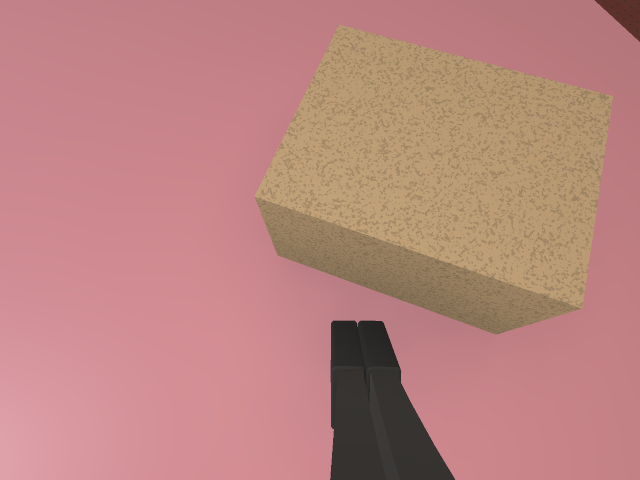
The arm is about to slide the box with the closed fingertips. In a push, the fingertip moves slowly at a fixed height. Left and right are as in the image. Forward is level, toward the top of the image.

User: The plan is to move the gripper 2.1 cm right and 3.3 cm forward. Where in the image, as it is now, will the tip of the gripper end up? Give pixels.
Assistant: (408, 257)

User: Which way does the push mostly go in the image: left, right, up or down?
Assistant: up

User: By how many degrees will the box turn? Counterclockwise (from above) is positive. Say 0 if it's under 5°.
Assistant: 14
